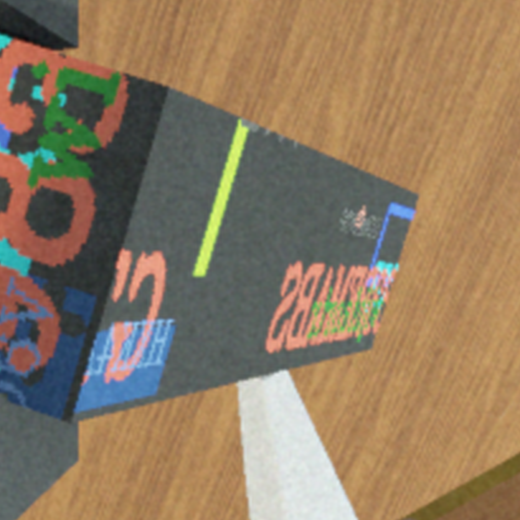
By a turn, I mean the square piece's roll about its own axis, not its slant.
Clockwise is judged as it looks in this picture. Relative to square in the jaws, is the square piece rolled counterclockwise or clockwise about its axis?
clockwise
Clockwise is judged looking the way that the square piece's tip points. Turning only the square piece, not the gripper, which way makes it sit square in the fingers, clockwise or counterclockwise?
counterclockwise
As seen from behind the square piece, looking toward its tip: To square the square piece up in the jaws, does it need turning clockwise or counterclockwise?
counterclockwise
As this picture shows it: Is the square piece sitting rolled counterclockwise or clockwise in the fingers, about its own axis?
clockwise
